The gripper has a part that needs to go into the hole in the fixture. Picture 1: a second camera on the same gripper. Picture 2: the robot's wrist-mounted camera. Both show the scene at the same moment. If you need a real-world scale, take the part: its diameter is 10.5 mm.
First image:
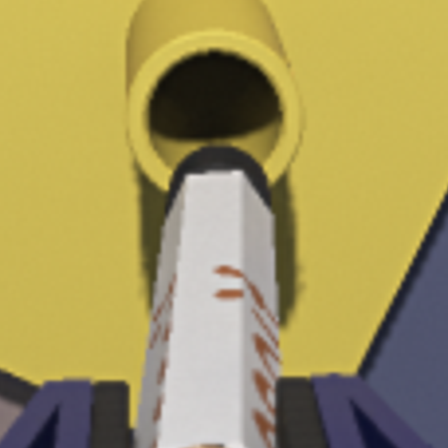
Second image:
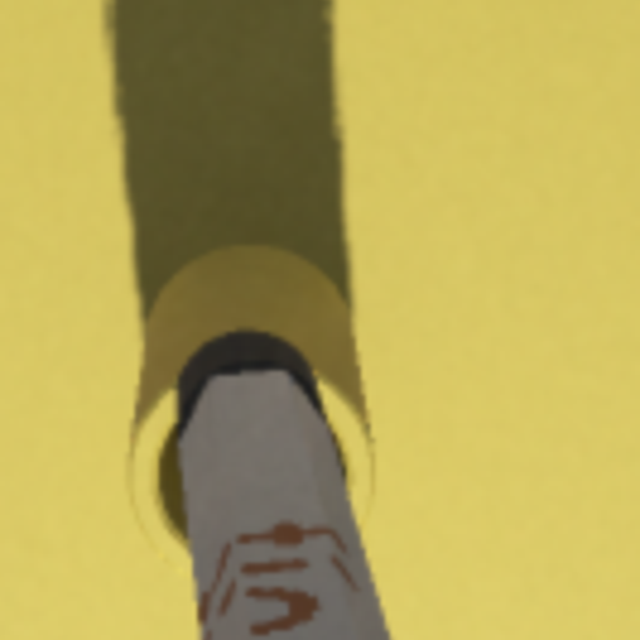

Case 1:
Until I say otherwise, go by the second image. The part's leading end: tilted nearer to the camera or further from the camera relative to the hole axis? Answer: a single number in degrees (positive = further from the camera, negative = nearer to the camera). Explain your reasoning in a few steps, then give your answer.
If it were straight, the part would be seen about 15° from end-on
It's seen about 16° from end-on
Its rear end leans 16 - 15 = 1° further from the camera, so its leading end points nearer to the camera
=> -1
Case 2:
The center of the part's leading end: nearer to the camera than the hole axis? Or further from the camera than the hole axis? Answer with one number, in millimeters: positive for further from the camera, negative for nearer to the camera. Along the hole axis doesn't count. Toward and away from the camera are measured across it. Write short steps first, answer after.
The second image: leading end at [245, 395], hole at [251, 477]
The first image: leading end at [219, 192], hole at [214, 120]
Let g be the gap along the axis, d the offset away from the second image's camera, and s the offset to the right in the second image
s ≈ -0.4 mm
In the second image it looks -5.9 mm out along the axis: 0.29 g + 0.96 d = -5.9
In the first image it looks 7.3 mm out along the axis: 0.23 g - 0.96 d - 0.16 s = 7.3
Solving: g = 2.6 mm, d = -6.9 mm
=> -6.9
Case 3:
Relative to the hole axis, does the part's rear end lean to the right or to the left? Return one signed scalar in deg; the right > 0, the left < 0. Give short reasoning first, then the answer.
Leading end at [245, 395]
30 mm back along its center line: [272, 528]
If it were straight, that would be at [246, 522]
The difference has a component of 25.6 px to the right
At about 15.96 px/mm, that's 25.6 / 15.96 = 1.6 mm
Its rear end leans asin(1.6 / 30) = 3° that way, so its leading end points to the left
=> 3
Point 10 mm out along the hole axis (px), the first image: [218, 143]
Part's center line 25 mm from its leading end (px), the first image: [216, 261]
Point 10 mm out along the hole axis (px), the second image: [252, 518]
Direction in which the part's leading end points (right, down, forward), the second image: [-0.05, -0.18, 0.98]
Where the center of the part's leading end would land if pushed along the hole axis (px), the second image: [245, 387]
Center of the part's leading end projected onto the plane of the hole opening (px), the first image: [218, 186]
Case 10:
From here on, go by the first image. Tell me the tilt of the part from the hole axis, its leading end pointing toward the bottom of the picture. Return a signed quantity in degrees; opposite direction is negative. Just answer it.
1
